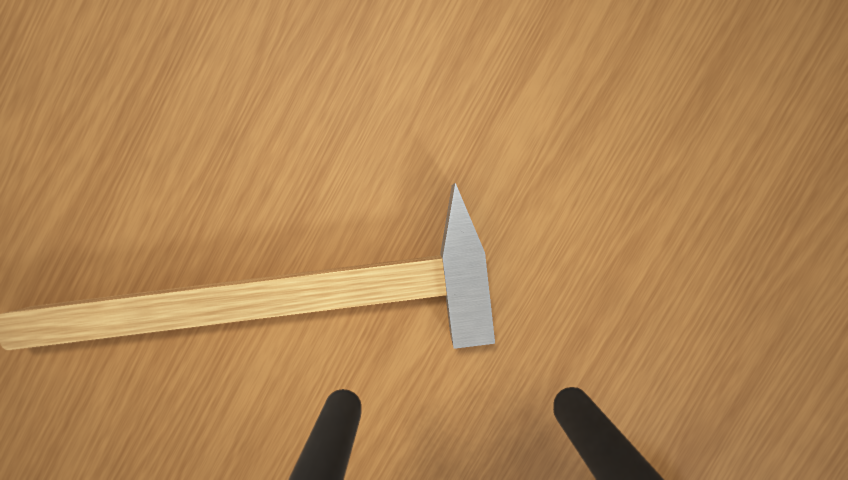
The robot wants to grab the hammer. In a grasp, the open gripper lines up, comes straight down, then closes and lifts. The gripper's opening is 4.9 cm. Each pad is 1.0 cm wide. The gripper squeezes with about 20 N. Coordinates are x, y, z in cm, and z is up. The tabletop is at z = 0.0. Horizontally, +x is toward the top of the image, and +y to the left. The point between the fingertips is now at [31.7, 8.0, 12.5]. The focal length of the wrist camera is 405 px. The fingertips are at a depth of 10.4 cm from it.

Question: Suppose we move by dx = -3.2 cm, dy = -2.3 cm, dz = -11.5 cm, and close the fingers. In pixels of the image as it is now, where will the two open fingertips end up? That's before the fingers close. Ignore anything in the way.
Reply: [434, 359] and [523, 359]

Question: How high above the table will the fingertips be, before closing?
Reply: 1.0 cm

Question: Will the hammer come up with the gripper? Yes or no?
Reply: No
